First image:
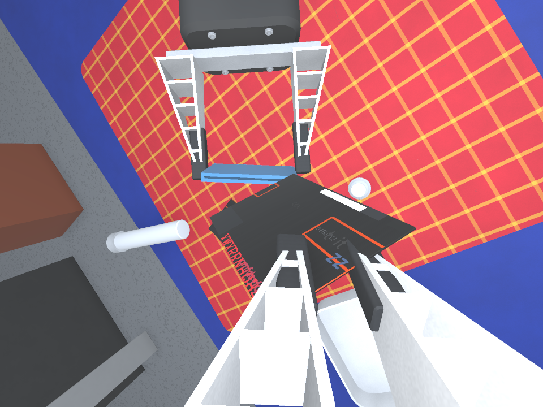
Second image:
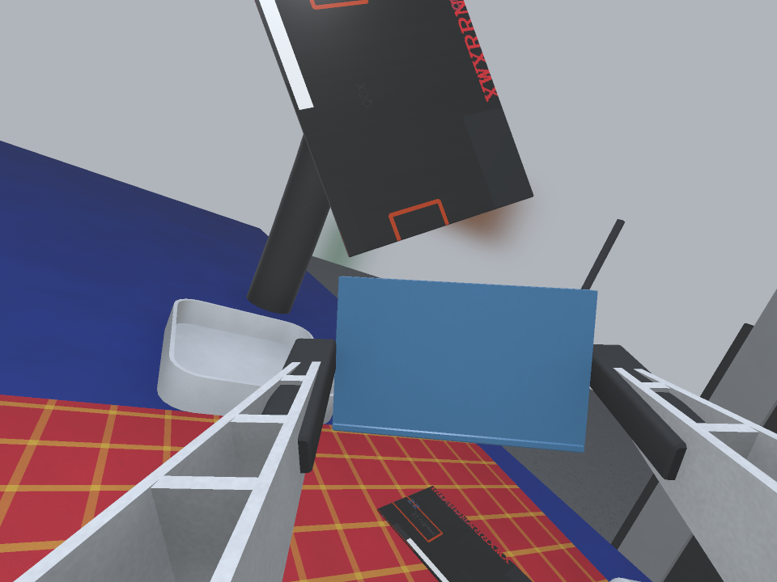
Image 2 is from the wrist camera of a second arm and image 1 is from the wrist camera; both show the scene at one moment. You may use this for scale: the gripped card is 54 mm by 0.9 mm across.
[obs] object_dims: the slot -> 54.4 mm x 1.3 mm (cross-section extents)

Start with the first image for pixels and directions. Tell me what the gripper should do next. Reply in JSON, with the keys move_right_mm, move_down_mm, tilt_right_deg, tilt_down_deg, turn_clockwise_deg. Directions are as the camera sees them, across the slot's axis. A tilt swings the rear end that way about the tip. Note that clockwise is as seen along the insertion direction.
{"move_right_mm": -3.7, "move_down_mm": -6.3, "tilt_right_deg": -23, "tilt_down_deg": -1, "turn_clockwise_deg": 24}
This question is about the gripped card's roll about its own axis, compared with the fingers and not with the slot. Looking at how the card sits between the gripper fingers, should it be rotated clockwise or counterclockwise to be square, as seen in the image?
Clockwise
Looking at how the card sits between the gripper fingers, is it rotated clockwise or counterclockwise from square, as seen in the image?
Counterclockwise
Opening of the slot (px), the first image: (248, 179)
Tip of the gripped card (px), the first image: (253, 195)
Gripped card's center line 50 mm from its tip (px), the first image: (292, 227)
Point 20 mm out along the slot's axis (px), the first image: (245, 186)
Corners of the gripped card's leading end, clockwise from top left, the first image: (211, 215), (291, 174), (291, 175), (212, 217)
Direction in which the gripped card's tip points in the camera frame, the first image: [-0.37, -0.29, 0.88]
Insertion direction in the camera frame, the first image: [0.02, -0.29, 0.96]
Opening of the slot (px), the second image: (463, 283)
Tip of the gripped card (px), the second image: (448, 224)
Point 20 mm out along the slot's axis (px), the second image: (468, 197)
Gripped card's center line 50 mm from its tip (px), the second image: (380, 35)
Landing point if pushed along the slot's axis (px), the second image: (445, 281)
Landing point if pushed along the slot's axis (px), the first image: (255, 189)
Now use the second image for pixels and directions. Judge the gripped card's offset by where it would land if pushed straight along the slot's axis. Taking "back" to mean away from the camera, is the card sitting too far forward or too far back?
too far back
